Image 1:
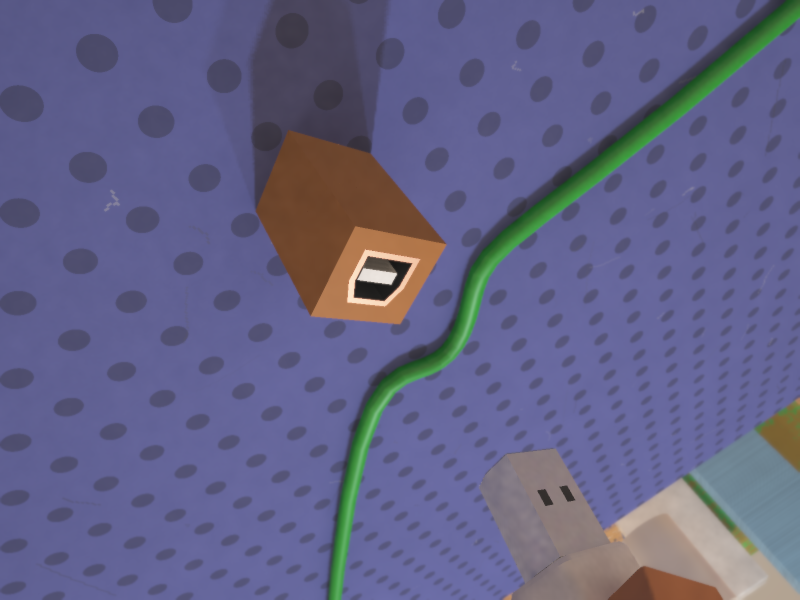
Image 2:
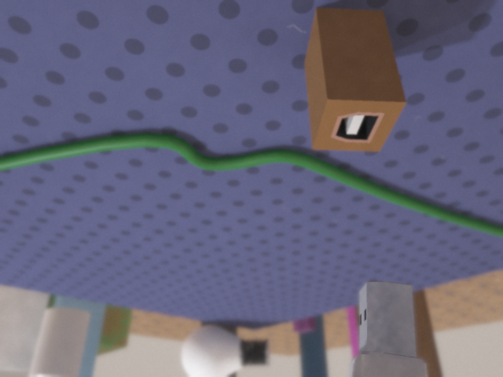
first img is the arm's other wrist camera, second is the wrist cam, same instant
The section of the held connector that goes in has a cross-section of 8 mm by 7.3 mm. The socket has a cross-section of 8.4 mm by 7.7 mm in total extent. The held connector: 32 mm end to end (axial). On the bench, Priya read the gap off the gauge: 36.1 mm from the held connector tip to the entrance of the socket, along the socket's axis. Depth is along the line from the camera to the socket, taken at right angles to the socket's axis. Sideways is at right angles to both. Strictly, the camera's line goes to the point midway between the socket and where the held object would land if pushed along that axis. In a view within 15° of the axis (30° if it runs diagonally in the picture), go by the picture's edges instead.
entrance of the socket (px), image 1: x=379, y=279
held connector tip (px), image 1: x=512, y=466
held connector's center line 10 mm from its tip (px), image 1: x=556, y=549
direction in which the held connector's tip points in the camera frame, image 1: [-0.36, -0.73, 0.58]
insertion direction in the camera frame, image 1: [-0.43, -0.63, 0.65]
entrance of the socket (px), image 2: x=355, y=127
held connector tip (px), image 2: x=383, y=288
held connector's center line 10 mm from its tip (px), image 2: x=385, y=346
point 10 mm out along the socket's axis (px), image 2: x=361, y=165
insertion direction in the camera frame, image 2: [0.00, -0.86, 0.50]
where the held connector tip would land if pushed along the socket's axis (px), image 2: x=357, y=129
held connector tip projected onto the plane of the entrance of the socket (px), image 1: x=383, y=277

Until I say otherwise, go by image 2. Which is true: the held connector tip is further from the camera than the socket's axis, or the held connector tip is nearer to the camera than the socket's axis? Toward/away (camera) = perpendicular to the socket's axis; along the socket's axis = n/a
further

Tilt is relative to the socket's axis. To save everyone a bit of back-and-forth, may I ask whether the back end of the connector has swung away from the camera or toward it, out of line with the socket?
Toward

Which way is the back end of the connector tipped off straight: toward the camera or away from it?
The back end is tipped toward the camera.

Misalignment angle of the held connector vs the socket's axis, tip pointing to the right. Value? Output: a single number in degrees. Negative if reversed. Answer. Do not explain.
+8

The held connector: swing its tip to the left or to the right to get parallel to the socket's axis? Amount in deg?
8° left

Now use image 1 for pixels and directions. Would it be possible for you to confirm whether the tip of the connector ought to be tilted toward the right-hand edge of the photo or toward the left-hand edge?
It ought to be tilted toward the left-hand edge.

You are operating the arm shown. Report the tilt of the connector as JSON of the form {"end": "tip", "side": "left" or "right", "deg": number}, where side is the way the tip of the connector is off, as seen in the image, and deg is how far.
{"end": "tip", "side": "right", "deg": 6}

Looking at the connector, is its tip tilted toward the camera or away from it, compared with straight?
toward

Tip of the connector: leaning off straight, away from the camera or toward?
Toward
